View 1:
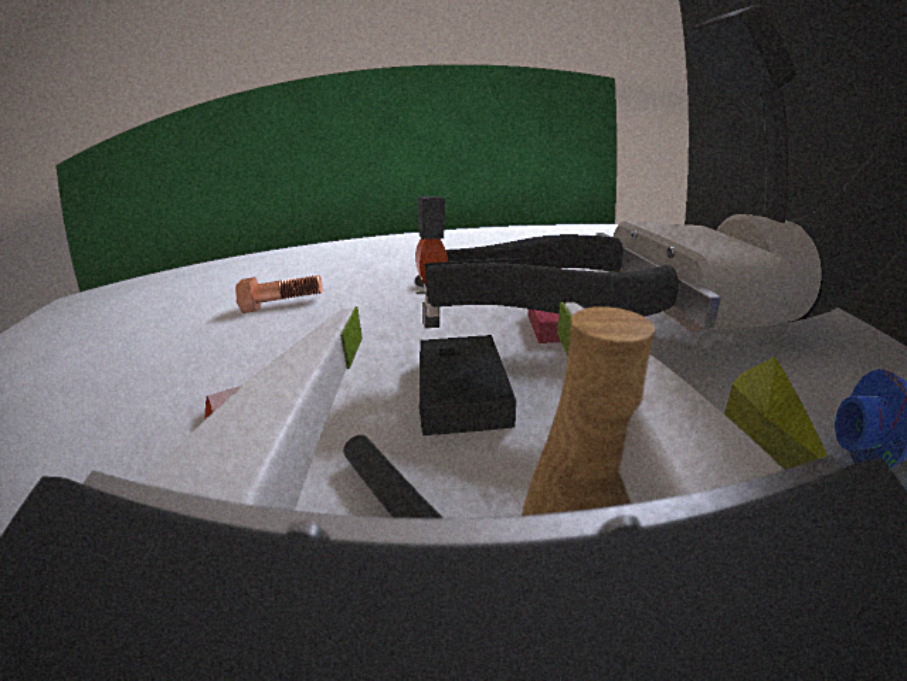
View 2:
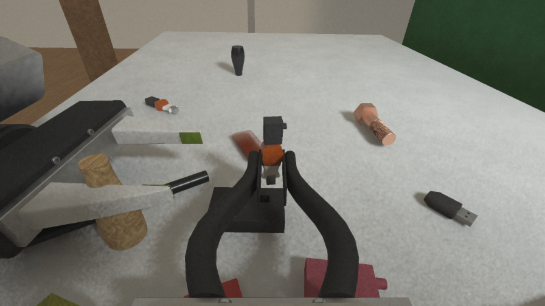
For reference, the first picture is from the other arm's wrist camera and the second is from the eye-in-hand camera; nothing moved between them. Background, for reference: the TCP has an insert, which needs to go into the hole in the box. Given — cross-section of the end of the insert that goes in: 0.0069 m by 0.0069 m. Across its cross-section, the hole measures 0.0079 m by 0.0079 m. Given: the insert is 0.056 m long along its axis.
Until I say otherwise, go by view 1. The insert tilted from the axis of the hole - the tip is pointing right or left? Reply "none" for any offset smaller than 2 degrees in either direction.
Left

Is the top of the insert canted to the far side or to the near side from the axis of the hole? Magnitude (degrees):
1 degree to the far side

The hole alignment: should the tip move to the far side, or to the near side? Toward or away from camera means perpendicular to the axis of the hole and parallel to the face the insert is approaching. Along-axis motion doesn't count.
Near side

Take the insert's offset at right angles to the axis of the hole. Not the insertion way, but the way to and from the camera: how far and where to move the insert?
4 mm closer to the camera
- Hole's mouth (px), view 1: (447, 352)
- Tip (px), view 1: (431, 325)
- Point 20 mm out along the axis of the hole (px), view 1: (445, 310)
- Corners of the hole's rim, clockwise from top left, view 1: (438, 349), (456, 347), (457, 355), (439, 357)
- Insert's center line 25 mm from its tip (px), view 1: (430, 270)
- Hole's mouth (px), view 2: (264, 198)
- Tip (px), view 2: (270, 181)
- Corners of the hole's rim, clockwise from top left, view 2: (259, 195), (269, 195), (269, 202), (259, 202)
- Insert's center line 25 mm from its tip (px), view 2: (271, 157)
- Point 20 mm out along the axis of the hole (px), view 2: (264, 179)
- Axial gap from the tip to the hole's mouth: 12 mm
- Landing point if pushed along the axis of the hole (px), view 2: (270, 192)
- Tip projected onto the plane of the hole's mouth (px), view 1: (432, 348)

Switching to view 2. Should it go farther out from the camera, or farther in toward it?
Farther in toward the camera, 7 mm.
